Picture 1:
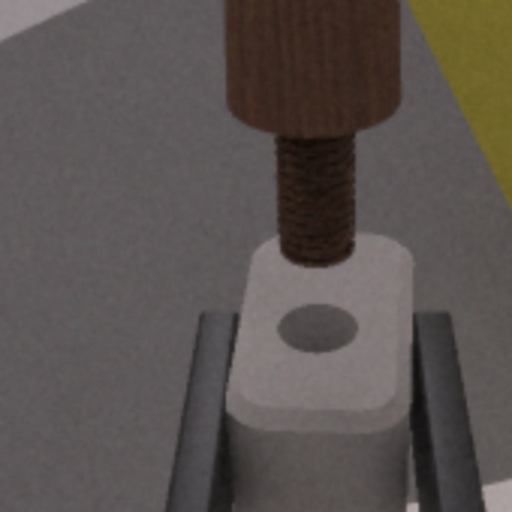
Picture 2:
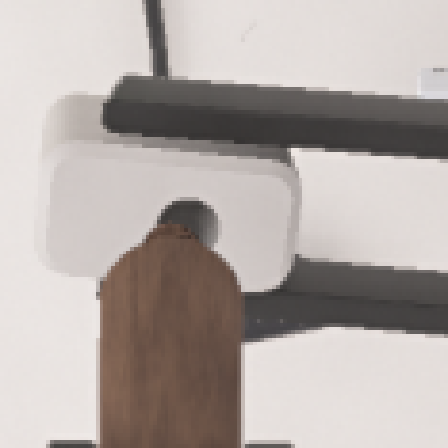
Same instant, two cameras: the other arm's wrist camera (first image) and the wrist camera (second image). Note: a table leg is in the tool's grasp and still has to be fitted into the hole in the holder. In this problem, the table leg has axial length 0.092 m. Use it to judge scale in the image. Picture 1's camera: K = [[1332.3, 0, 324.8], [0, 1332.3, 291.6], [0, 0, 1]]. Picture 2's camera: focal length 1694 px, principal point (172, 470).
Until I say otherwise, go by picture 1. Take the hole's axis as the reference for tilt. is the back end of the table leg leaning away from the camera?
yes
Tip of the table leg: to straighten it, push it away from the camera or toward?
Away
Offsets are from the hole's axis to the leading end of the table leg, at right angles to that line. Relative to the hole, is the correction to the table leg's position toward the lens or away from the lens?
Toward the lens
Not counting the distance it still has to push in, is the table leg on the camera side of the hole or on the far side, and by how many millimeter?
On the far side, 3.1 mm.
